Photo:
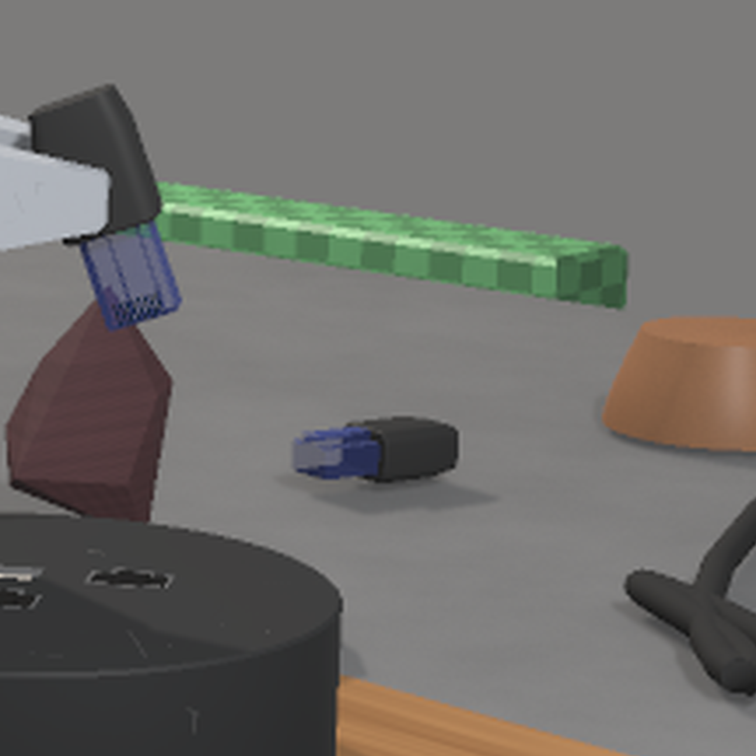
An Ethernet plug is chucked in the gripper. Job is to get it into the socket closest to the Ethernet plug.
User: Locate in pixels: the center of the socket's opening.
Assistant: (129, 579)
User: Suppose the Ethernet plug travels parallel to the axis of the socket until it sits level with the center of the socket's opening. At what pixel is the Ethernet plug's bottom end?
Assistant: (137, 577)
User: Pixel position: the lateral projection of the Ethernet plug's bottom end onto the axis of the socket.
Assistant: (137, 319)
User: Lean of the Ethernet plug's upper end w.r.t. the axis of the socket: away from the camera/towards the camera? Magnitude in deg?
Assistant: 0°
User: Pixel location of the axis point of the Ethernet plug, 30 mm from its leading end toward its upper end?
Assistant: (84, 138)
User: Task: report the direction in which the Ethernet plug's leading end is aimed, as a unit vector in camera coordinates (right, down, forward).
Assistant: [0.32, 0.91, 0.25]
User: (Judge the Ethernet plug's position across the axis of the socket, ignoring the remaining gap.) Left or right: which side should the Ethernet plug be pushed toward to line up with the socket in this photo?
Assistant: left
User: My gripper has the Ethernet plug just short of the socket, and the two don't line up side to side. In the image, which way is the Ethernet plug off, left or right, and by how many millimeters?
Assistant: Right, 1 mm
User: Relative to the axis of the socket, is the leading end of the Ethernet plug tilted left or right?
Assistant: right
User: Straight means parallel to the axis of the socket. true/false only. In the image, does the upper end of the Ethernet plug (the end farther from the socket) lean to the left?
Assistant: true
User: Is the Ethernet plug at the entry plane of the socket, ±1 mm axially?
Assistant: no
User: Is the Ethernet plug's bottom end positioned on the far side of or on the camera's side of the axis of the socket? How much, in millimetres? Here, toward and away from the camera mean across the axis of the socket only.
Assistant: Hard to tell from this view: somewhere between 6 mm to the camera's side and 5 mm to the far side. I'd look again from closer, or from another side.
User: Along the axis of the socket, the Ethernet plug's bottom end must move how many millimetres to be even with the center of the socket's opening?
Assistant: 42 mm
